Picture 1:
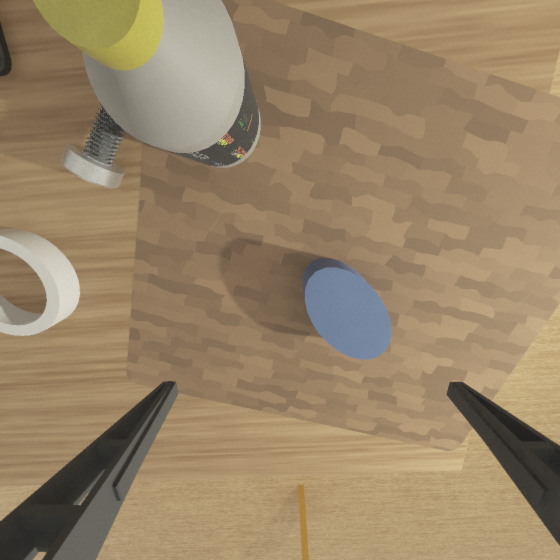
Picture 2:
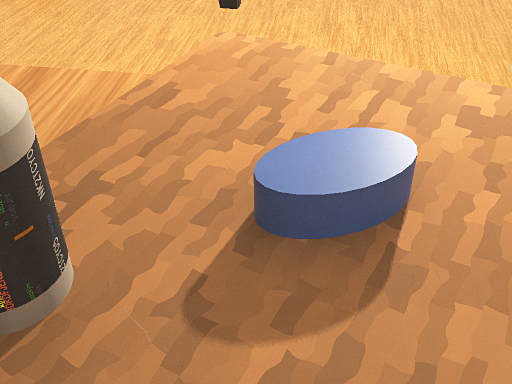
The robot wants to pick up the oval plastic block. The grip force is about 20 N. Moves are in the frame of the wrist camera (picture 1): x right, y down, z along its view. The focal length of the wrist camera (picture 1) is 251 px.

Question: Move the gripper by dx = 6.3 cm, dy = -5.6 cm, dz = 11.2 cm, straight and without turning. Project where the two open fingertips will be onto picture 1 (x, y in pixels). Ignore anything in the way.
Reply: (308, 262) and (433, 261)

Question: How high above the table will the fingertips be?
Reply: 2.8 cm

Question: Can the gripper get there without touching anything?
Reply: Yes
